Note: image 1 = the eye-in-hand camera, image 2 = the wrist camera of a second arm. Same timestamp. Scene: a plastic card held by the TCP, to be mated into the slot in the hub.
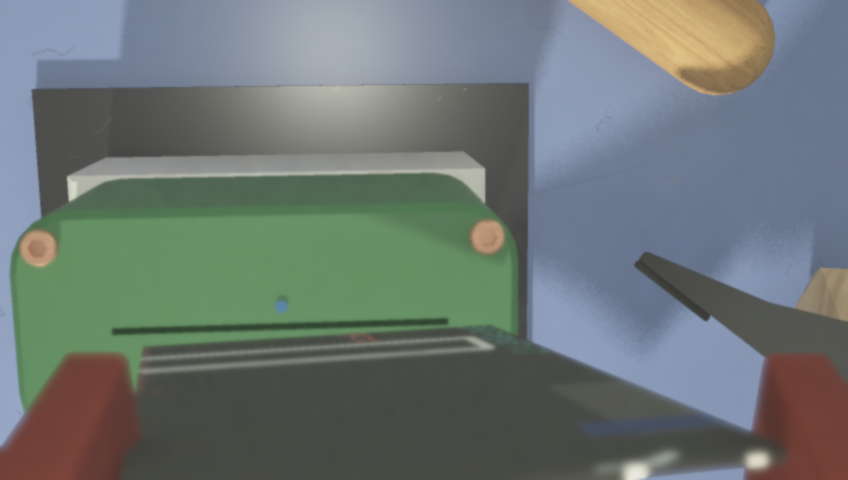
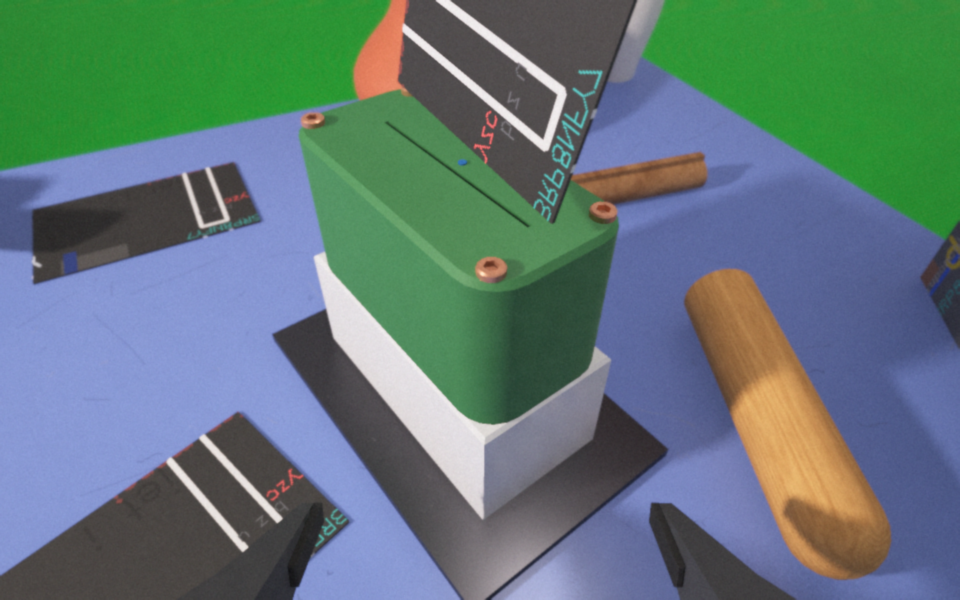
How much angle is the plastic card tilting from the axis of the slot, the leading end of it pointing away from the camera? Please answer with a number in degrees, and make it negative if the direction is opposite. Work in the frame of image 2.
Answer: 3

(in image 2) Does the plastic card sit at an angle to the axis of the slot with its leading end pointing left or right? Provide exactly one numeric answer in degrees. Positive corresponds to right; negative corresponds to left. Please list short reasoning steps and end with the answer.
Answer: Leading end at (468,146)
20 mm back along its center line: (488,53)
If it were straight, that would be at (467,49)
The difference has a component of 21.1 px right
At about 5.41 px/mm, that's 21.1 / 5.41 = 3.9 mm
Its tail end leans asin(3.9 / 20) = 11° that way, so its leading end points left
So: -11

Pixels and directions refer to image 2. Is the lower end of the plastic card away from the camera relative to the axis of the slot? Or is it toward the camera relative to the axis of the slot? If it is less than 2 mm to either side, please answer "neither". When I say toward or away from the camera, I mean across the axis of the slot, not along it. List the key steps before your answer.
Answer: Image 2: leading end at (468,146), slot at (450,168)
Image 1: leading end at (323,337), slot at (282,326)
Let g be the gap along the axis, d the offset away from image 2's camera, and s the offset to the right in image 2
s ≈ 4.1 mm
In image 2 it looks 4.3 mm out along the axis: 0.85 g + 0.52 d - 0.01 s = 4.3
In image 1 it looks 6.5 mm across the axis (right is positive): -0.92 d + 0.4 s = 6.5
Solving: g = 8.3 mm, d = -5.3 mm
So: toward

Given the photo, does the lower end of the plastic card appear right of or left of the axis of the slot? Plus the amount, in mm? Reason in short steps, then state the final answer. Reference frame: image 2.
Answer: Leading end at (468,146), slot at (450,168)
Gap along the axis ≈ 8.4 mm
Pushed straight in, it lands at (468,181)
Its miss has a component of 18.4 px right
Scale that way ≈ 4.53 px/mm
Offset = 18.4 / 4.53 = 4.1 mm
So: right, 4.1 mm

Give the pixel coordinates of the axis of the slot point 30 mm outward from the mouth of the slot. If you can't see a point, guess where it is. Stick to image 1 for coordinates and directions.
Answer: (271,384)

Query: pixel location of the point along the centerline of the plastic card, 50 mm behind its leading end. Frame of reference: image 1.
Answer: (388,398)

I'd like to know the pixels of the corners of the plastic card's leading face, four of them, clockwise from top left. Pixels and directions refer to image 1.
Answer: (152,345), (481,325), (481,330), (152,351)

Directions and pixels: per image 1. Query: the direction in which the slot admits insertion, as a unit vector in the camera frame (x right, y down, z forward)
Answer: [-0.08, -0.18, 0.98]

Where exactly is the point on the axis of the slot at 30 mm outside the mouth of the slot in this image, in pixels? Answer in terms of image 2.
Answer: (445,29)

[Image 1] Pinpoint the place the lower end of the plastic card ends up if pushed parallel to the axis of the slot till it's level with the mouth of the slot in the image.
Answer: (323,324)

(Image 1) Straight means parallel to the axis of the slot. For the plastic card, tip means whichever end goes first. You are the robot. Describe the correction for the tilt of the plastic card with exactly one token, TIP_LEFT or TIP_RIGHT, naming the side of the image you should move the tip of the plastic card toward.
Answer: TIP_RIGHT

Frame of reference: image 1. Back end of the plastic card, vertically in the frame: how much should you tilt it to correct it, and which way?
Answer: 8°, down

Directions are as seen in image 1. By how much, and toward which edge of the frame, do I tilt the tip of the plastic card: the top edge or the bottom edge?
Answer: 8° toward the top edge

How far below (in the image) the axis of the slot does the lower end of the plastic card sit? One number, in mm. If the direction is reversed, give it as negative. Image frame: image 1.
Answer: -0.3
